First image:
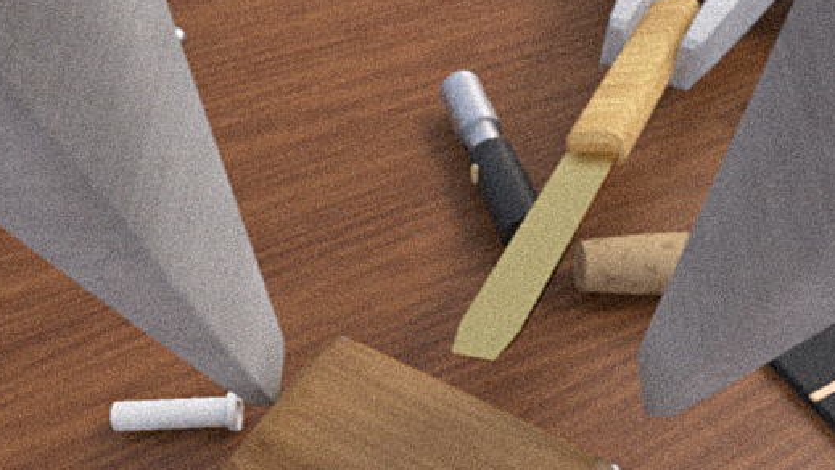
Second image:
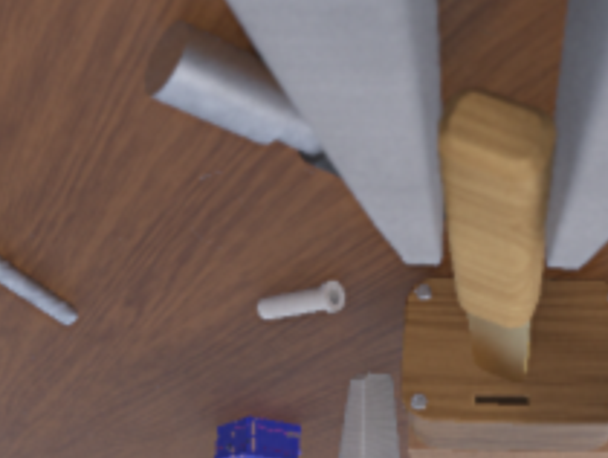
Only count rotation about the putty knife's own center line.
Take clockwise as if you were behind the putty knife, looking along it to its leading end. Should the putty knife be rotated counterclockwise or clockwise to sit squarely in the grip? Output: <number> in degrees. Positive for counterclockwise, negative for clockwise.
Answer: 21.2

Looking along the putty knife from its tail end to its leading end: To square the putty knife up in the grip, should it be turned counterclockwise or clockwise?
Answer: Counterclockwise
